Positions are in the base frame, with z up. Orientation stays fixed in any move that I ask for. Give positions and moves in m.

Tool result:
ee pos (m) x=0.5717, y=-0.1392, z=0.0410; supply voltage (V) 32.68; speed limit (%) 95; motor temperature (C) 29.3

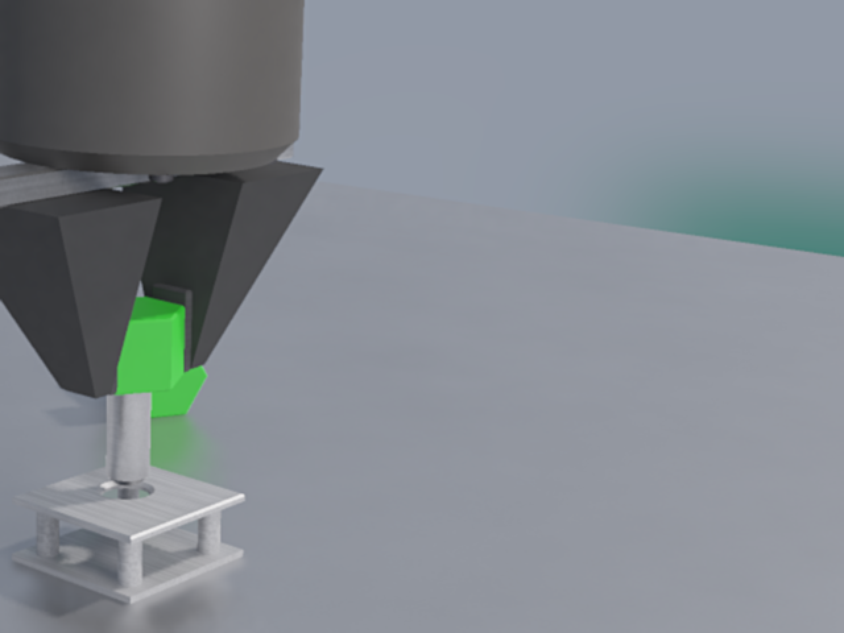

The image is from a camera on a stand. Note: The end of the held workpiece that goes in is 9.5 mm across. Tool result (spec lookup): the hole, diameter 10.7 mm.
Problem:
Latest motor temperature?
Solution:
29.3 C
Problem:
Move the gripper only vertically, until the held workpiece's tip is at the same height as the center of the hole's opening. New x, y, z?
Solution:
x=0.5717, y=-0.1392, z=0.0390
